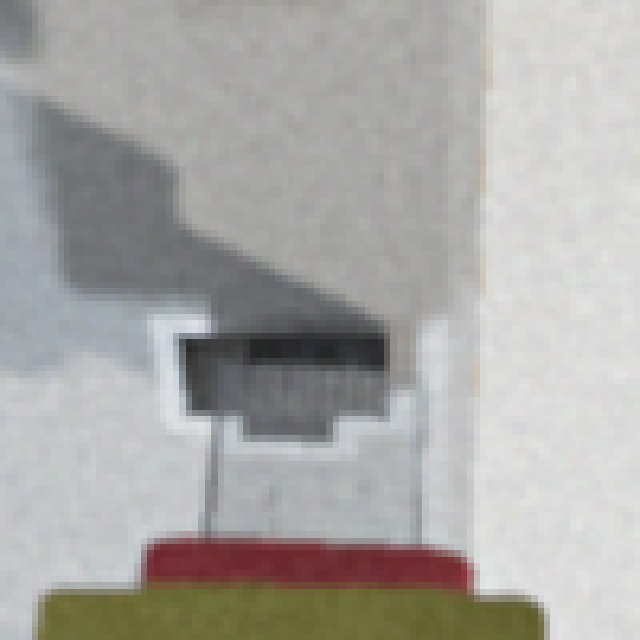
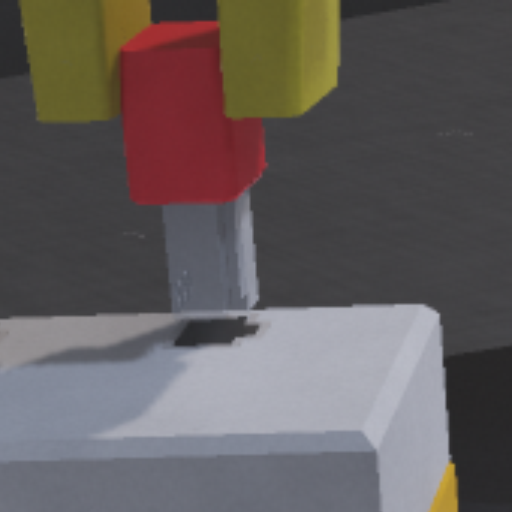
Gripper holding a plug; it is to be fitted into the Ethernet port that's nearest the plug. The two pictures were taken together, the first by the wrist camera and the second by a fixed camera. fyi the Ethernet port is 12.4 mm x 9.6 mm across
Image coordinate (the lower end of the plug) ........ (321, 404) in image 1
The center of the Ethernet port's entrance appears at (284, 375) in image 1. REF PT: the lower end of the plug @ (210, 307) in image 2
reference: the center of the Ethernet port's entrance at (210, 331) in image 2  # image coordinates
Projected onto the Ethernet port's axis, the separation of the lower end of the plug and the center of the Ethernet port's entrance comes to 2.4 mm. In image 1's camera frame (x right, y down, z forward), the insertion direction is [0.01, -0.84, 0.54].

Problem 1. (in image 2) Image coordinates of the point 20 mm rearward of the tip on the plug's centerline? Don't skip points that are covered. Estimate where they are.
(195, 146)
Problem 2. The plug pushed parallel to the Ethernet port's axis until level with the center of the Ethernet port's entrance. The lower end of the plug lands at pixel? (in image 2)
(212, 326)
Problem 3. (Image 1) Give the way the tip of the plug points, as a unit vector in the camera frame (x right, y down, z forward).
[0.01, -0.84, 0.54]
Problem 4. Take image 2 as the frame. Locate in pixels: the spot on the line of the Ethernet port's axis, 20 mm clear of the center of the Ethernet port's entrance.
(195, 170)
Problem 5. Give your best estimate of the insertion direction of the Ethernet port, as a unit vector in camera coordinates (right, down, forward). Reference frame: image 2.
[0.07, 0.91, 0.41]
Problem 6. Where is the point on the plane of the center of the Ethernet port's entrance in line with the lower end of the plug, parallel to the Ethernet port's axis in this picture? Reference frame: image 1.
(323, 373)
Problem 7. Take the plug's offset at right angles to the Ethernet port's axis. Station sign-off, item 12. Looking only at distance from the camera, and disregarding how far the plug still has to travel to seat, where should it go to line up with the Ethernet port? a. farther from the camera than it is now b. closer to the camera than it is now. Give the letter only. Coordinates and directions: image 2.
b
